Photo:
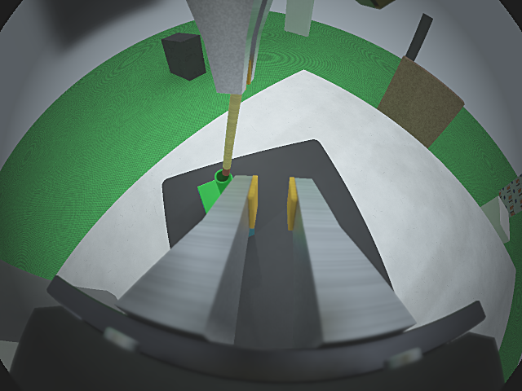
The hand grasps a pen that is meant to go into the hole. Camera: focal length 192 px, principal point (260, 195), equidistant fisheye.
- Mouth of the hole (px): (222, 175)
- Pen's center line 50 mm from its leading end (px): (230, 135)
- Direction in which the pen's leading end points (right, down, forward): [-0.21, 0.47, 0.86]
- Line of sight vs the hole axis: 33°
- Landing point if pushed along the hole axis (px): (226, 173)
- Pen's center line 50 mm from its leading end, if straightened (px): (217, 136)
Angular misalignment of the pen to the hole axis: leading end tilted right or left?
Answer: Left
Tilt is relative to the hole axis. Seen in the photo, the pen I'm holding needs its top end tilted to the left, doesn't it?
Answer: Yes
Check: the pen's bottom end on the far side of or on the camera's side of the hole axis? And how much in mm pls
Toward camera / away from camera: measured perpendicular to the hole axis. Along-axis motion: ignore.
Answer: Far side, 1.2 mm
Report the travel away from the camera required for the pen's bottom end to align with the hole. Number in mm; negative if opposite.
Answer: -1.2
